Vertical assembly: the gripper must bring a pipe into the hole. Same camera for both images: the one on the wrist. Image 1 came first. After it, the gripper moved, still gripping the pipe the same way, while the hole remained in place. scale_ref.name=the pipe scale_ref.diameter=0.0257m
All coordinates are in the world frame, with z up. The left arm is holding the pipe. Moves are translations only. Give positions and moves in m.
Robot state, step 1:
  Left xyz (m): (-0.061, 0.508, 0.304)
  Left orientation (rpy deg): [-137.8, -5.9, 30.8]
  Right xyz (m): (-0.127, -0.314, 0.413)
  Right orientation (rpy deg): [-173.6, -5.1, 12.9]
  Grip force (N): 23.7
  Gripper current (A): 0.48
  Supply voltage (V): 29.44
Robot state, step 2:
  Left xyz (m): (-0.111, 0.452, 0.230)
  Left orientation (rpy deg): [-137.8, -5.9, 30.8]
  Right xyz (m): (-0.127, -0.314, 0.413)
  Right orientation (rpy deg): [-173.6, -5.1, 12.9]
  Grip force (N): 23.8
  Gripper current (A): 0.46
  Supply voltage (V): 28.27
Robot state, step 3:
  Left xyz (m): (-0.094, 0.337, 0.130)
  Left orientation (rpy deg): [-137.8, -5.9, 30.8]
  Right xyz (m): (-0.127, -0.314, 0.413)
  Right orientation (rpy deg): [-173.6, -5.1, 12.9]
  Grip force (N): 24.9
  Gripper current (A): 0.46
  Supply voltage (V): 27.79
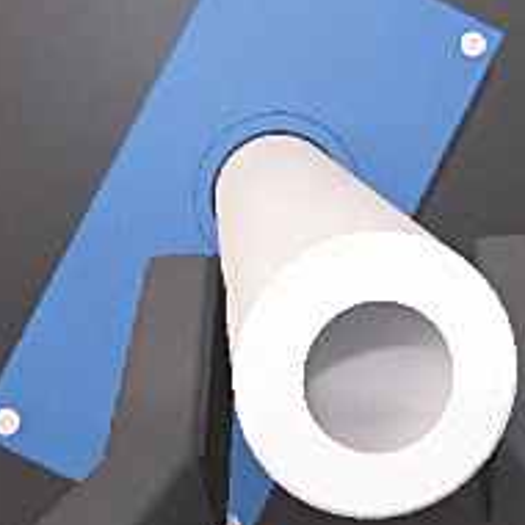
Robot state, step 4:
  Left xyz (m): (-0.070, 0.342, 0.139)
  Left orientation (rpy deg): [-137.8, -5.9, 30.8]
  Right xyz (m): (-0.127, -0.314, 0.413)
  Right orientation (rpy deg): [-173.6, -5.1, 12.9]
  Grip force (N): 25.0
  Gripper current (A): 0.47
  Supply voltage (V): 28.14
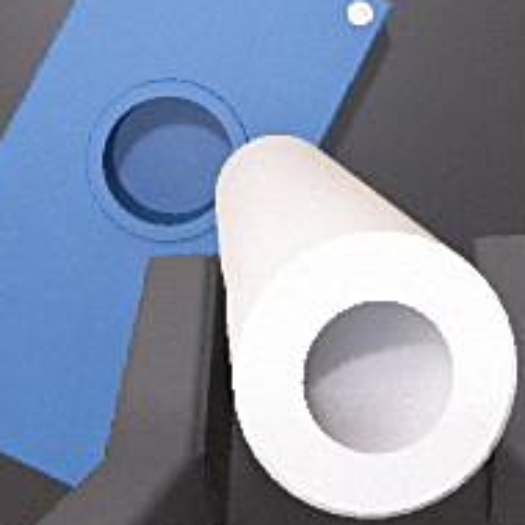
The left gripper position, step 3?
(-0.094, 0.337, 0.130)
